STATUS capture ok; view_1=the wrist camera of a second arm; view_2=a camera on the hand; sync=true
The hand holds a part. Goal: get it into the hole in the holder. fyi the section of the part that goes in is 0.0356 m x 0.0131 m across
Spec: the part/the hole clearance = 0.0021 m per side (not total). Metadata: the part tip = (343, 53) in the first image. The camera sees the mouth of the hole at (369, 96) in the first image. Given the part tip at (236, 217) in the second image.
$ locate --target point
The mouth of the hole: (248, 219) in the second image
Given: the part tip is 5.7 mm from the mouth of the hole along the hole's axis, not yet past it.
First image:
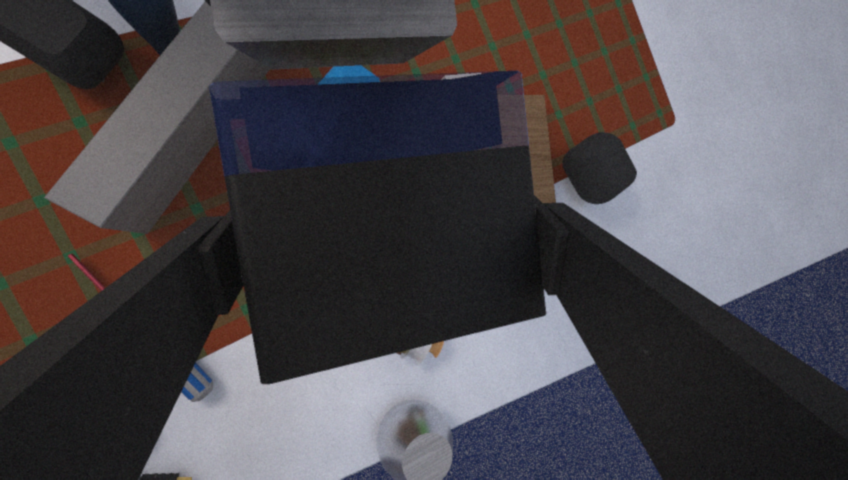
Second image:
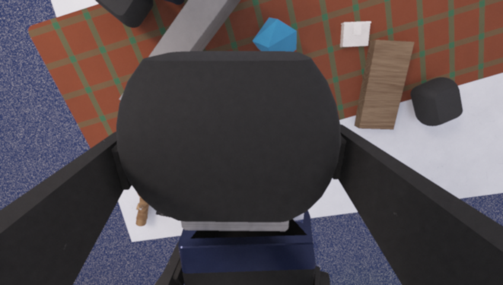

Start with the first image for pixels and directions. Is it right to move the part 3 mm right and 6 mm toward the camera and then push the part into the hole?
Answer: Not yet. That move goes the wrong way. Twist the part 3 degrees counterclockwise, as seen from its rear end. Shift the part 3 mm right and 6 mm away from the camera. Then guide it straight in.

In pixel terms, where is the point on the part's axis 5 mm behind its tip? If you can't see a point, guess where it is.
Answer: (338, 22)

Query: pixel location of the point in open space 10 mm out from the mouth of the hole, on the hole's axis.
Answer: (361, 39)

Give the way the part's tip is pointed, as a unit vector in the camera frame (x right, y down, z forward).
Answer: [0.13, 0.99, 0.10]

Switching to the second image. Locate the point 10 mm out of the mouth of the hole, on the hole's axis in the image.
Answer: (248, 198)

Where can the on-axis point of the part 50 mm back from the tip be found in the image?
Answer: (231, 76)

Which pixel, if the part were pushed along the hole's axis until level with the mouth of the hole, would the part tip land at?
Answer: (236, 230)

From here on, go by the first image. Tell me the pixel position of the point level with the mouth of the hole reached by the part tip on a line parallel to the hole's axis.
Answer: (348, 89)

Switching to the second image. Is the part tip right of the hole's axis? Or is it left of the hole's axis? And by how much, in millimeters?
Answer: Left, 5 mm

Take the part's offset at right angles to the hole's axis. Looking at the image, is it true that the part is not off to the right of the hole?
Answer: Yes
